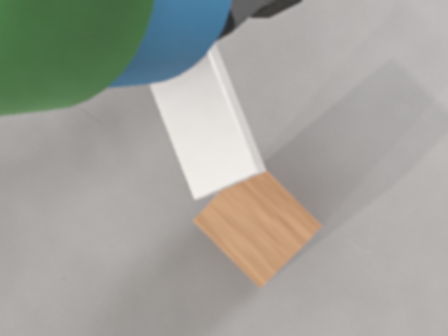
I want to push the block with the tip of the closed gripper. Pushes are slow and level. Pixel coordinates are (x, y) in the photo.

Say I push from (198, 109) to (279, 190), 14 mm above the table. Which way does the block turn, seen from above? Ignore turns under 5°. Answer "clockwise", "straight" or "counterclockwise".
clockwise
